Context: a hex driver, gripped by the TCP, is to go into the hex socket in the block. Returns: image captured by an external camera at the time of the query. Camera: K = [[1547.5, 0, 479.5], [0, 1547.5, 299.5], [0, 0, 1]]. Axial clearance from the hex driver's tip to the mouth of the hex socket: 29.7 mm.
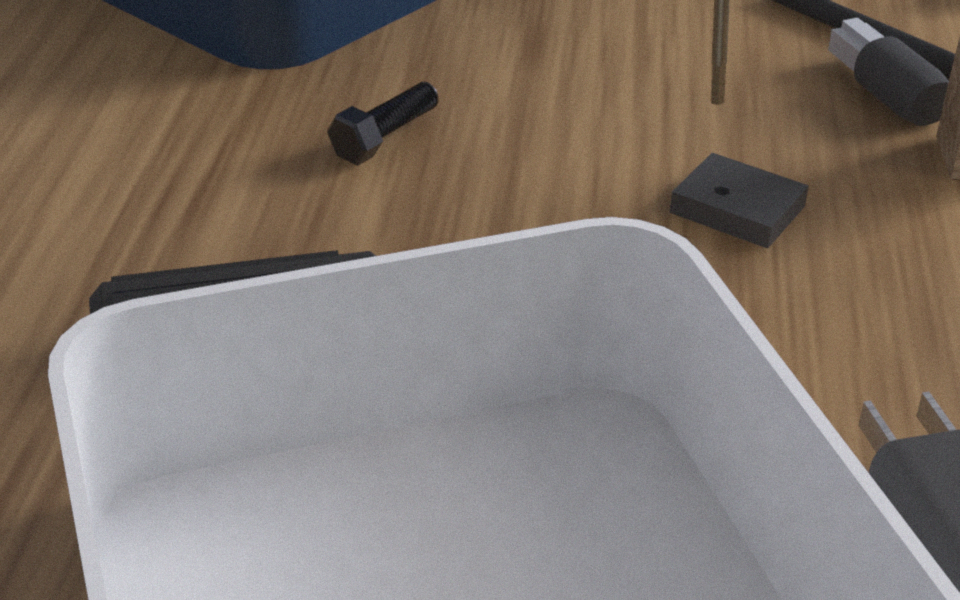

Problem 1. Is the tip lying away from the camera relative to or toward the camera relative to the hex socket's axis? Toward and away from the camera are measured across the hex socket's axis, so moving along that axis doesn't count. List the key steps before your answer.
Tip at (717, 102), hex socket at (722, 190)
Gap along the axis ≈ 29.7 mm
Pushed straight in, it lands at (703, 209)
Its miss has a component of 20.3 px toward the camera
Scale that way ≈ 2.25 px/mm
Offset = 20.3 / 2.25 = 9.0 mm
=> toward

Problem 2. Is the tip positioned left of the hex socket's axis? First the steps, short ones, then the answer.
Tip at (717, 102), hex socket at (722, 190)
Gap along the axis ≈ 29.7 mm
Pushed straight in, it lands at (703, 209)
Its miss has a component of 16.3 px left
Scale that way ≈ 4.14 px/mm
Offset = 16.3 / 4.14 = 3.9 mm
=> yes

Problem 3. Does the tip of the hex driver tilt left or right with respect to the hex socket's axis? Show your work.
Tip at (717, 102)
20 mm back along its center line: (720, 22)
If it were straight, that would be at (727, 23)
The difference has a component of 7.0 px left
At about 4.53 px/mm, that's 7.0 / 4.53 = 1.5 mm
Its top leans asin(1.5 / 20) = 4° that way, so its tip points right
=> right

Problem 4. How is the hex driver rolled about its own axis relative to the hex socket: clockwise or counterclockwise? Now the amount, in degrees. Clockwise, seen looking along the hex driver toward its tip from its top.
Hard to tell from this view: somewhere between 4 degrees clockwise and 27 degrees counterclockwise. I'd look again from closer, or from another side.
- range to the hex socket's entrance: 38.7 cm
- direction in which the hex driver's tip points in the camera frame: [0.05, 0.82, 0.57]
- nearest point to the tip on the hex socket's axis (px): (736, 85)
